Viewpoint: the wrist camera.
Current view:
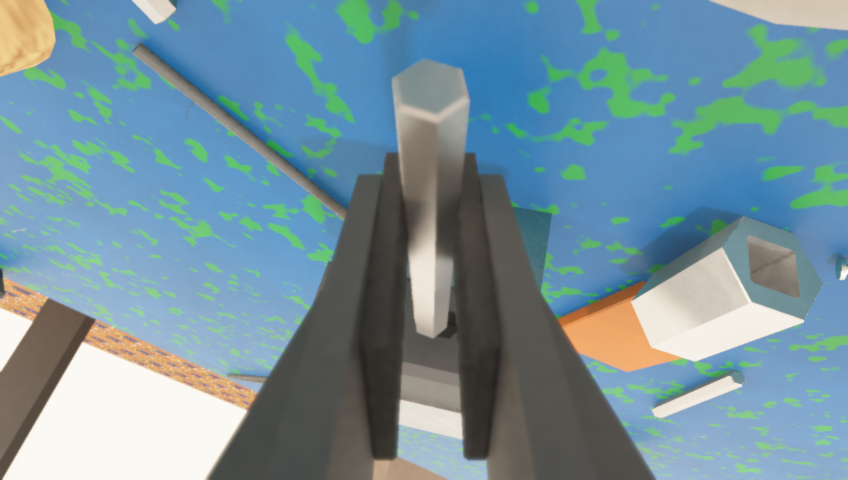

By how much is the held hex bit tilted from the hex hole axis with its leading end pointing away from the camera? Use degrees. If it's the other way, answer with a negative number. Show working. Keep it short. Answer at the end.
Leading end at (430, 322)
50 mm back along its center line: (430, 189)
If it were straight, that would be at (421, 152)
The difference has a component of 36.1 px toward the camera
At about 7.35 px/mm, that's 36.1 / 7.35 = 4.9 mm
Its tail end leans asin(4.9 / 50) = 6° that way, so its leading end points away from the camera
=> +6

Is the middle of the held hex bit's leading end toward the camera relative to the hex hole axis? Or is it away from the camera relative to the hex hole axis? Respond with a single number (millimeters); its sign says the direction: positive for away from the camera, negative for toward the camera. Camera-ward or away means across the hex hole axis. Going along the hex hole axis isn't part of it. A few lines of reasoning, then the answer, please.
Leading end at (430, 322), hex hole at (444, 323)
Gap along the axis ≈ 7.5 mm
Pushed straight in, it lands at (431, 336)
Its miss has a component of 12.5 px toward the camera
Scale that way ≈ 4.59 px/mm
Offset = 12.5 / 4.59 = 2.7 mm
=> -2.7

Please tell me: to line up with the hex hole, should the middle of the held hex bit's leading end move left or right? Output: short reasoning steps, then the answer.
Leading end at (430, 322), hex hole at (444, 323)
Gap along the axis ≈ 7.5 mm
Pushed straight in, it lands at (431, 336)
Its miss has a component of 13.7 px left
Scale that way ≈ 4.86 px/mm
Offset = 13.7 / 4.86 = 2.8 mm
=> Right

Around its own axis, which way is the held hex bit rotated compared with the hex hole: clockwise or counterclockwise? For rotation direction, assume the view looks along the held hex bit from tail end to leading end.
Clockwise

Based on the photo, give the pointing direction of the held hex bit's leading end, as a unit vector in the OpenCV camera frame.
[0.00, 0.41, 0.91]

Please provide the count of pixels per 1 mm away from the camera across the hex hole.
4.5
